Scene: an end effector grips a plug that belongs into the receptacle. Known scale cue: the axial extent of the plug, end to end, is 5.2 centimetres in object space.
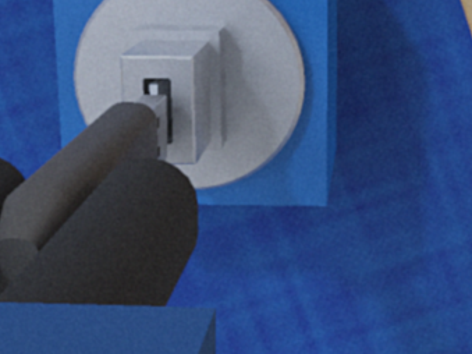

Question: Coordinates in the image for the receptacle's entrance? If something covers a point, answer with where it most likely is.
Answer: [157, 111]
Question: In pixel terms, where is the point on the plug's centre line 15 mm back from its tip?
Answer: [126, 158]
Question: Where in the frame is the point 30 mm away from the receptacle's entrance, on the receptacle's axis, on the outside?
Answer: [96, 177]
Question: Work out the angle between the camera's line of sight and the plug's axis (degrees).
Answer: 25.5°
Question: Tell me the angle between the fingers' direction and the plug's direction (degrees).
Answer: 0.0°
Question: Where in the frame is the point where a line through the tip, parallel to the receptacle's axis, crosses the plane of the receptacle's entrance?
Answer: [159, 121]
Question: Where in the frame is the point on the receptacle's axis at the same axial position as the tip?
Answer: [153, 116]
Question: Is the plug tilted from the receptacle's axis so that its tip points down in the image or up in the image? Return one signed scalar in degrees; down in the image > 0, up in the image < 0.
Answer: 0.0
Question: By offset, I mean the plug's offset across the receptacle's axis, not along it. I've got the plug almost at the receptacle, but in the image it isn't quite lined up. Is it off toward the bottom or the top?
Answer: bottom
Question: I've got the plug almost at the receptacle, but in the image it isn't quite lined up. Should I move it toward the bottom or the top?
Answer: top
